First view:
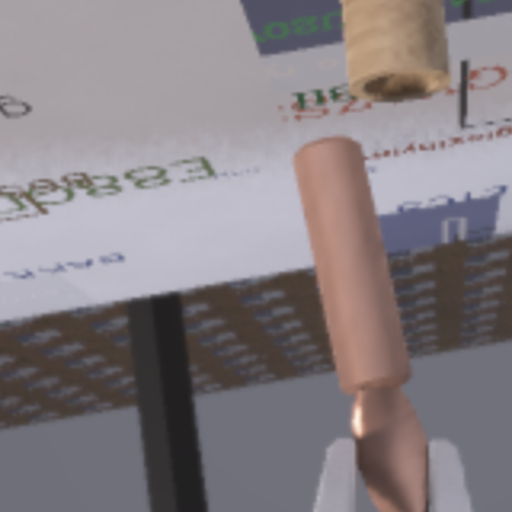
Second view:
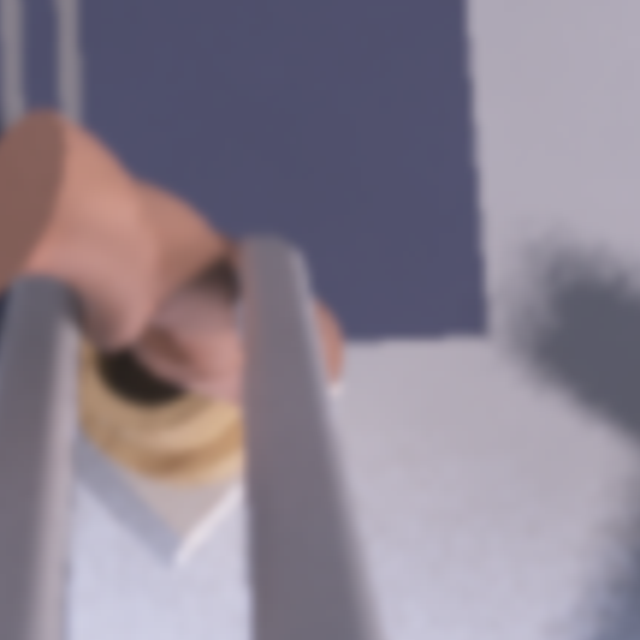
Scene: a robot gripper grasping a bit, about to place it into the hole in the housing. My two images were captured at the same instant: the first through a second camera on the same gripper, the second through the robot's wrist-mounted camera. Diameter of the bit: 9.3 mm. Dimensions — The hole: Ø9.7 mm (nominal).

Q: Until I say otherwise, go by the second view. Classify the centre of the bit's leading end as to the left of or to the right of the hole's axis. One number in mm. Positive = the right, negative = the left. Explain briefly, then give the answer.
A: Leading end at [282, 355], hole at [148, 341]
Gap along the axis ≈ 8.0 mm
Pushed straight in, it lands at [287, 367]
Its miss has a component of 138.4 px to the right
Scale that way ≈ 13.06 px/mm
Offset = 138.4 / 13.06 = 10.6 mm
Final answer: +10.6
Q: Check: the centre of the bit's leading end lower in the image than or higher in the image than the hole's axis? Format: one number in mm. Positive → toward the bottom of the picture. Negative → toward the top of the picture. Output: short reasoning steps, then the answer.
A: Leading end at [282, 355], hole at [148, 341]
Gap along the axis ≈ 8.0 mm
Pushed straight in, it lands at [287, 367]
Its miss has a component of 27.8 px toward the bottom of the picture
Scale that way ≈ 13.33 px/mm
Offset = 27.8 / 13.33 = 2.1 mm
Final answer: +2.1
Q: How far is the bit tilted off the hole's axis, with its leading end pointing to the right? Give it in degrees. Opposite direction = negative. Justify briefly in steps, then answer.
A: Leading end at [282, 355]
50 mm back along its center line: [124, 267]
If it were straight, that would be at [241, 251]
The difference has a component of 116.9 px to the left
At about 18.38 px/mm, that's 116.9 / 18.38 = 6.4 mm
Its rear end leans asin(6.4 / 50) = 7° that way, so its leading end points to the right
Final answer: +7
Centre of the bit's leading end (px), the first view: [325, 146]
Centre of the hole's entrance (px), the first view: [400, 85]
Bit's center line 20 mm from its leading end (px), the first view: [357, 293]
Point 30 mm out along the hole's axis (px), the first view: [420, 306]
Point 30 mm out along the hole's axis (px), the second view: [104, 287]
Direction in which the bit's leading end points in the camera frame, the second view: [0.22, 0.26, 0.94]
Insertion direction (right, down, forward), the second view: [0.10, 0.28, 0.95]
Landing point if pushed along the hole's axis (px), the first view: [320, 87]
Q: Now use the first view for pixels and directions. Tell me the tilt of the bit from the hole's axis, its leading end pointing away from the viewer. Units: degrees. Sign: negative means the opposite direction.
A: +1
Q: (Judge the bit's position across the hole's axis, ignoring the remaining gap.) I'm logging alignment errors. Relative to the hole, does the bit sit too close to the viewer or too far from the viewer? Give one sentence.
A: It sits too close to the viewer.
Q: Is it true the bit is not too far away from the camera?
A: Yes
